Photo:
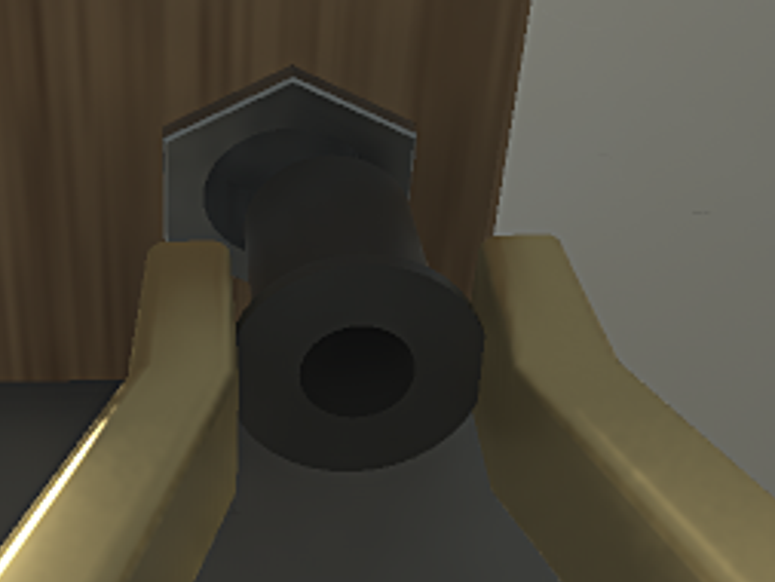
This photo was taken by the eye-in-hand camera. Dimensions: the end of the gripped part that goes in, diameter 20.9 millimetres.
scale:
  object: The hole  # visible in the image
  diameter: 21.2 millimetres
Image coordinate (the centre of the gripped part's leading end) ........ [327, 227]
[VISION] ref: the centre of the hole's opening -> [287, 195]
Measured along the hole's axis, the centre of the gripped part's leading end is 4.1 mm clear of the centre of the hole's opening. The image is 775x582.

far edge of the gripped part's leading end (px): [336, 295]
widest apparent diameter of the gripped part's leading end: 169 px
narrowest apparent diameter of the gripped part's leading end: 139 px
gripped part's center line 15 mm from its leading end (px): [342, 300]
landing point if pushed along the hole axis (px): [324, 205]
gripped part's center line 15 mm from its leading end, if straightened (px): [340, 313]
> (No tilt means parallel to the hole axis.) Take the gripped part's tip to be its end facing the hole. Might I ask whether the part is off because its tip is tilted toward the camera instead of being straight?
No
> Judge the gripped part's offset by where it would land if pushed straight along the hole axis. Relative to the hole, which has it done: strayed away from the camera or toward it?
away
